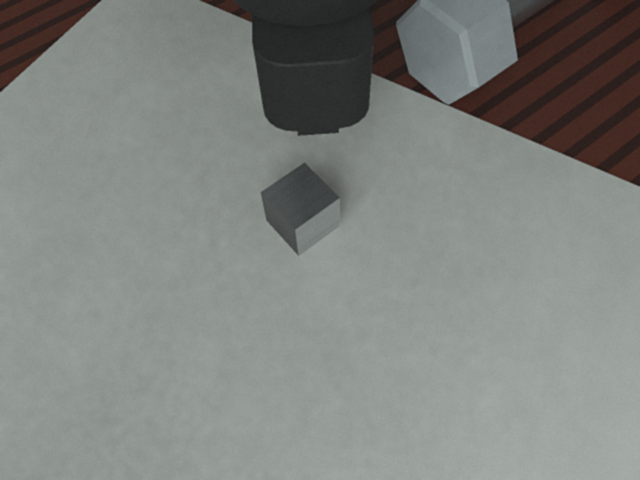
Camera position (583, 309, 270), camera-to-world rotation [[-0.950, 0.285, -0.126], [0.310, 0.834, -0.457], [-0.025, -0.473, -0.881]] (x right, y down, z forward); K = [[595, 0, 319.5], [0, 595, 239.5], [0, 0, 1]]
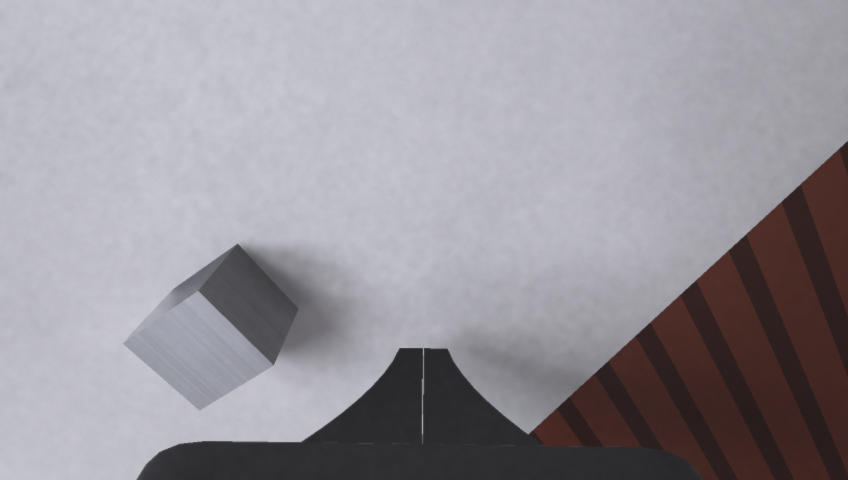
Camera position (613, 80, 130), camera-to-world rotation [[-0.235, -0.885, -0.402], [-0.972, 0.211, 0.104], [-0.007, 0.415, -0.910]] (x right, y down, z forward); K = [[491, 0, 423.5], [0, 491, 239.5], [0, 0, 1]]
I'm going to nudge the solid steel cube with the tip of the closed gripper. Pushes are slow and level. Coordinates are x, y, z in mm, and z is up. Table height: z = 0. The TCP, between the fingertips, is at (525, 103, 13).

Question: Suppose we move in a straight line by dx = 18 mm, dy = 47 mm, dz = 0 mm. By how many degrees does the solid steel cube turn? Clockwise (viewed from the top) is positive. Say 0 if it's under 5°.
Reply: 0
